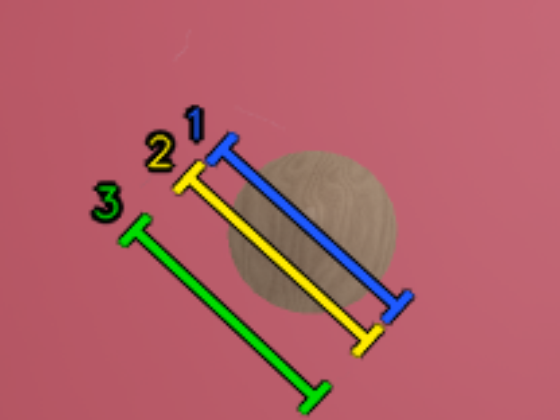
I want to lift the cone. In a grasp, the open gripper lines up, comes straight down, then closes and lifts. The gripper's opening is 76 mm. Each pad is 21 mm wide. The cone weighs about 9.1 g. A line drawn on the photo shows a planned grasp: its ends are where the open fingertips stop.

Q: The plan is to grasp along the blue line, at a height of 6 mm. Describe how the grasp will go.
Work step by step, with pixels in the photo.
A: Open fingertips: (221, 149) and (397, 306)
Way in: clear.
The fingers overlap it by 12 mm from their tips.
They meet a corner or a slope.
That's too steep for friction to hold.
Answer: It slips out of the fingers as they lift.
